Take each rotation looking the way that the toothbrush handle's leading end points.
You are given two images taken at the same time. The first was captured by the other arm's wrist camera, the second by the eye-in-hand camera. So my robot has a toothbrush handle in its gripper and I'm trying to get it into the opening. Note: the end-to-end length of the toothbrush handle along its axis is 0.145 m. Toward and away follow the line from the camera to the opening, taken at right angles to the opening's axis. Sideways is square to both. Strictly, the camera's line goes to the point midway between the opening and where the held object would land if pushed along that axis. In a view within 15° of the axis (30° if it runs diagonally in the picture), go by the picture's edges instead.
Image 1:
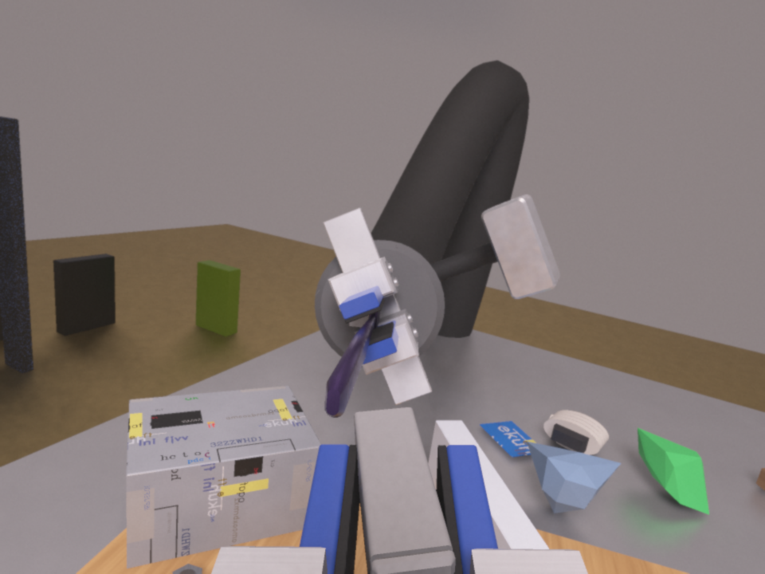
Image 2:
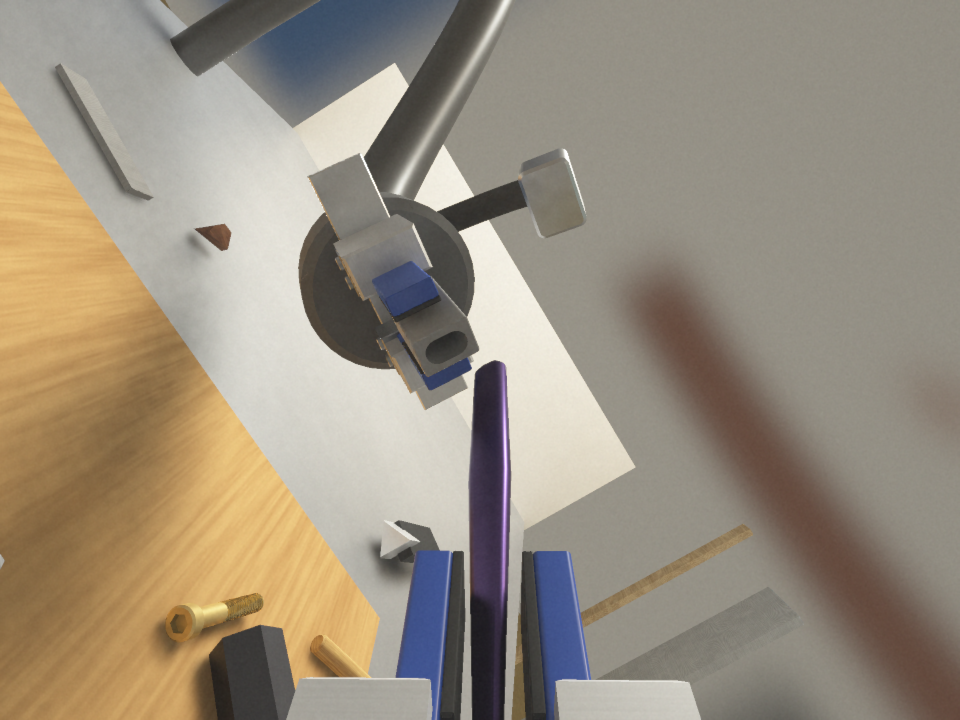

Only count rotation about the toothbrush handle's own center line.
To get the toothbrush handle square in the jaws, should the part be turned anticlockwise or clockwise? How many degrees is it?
Clockwise, 27°

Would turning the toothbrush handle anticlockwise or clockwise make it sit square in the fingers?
Clockwise
